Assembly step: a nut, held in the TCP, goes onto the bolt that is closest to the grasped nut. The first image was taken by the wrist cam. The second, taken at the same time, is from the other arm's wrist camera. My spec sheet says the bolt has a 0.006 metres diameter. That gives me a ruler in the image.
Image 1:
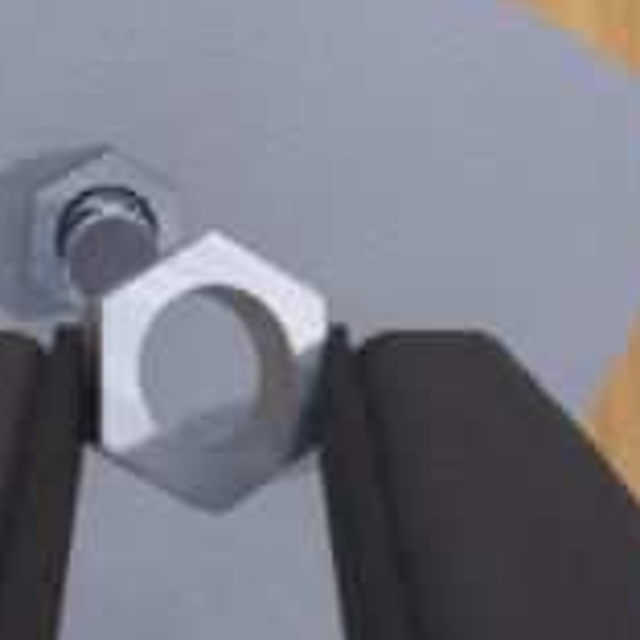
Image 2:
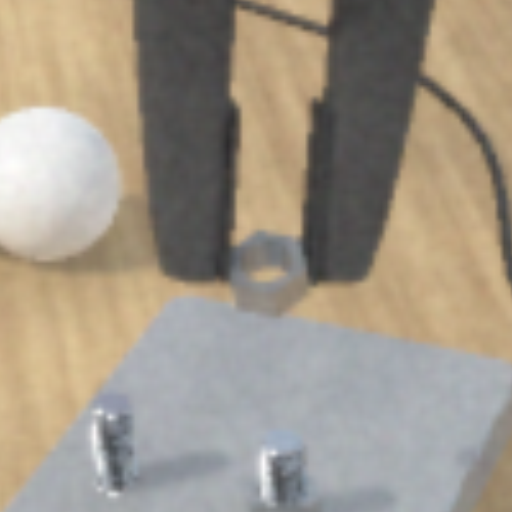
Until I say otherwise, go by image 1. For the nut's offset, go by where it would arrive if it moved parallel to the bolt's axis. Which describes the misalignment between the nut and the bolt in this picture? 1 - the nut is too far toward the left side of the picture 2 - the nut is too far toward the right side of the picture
2
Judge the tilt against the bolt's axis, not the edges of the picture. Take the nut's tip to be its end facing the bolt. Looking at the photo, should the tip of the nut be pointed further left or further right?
It should be pointed further right.
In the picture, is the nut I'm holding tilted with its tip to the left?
Yes
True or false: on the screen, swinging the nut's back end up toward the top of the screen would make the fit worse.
True
